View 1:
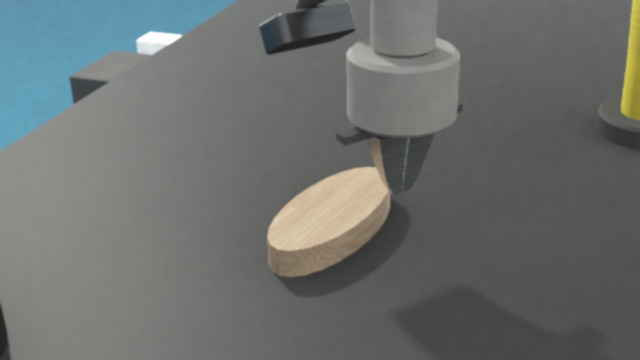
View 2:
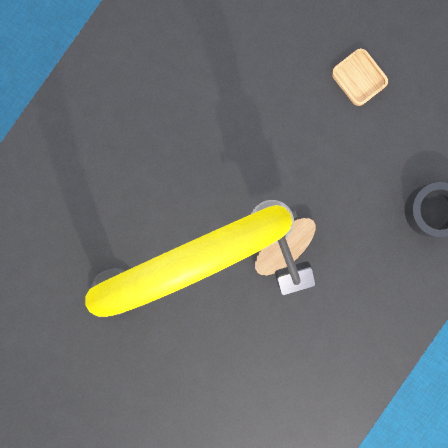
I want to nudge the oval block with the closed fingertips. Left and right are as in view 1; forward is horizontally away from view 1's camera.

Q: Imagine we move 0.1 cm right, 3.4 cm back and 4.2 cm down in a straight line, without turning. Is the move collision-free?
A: Yes
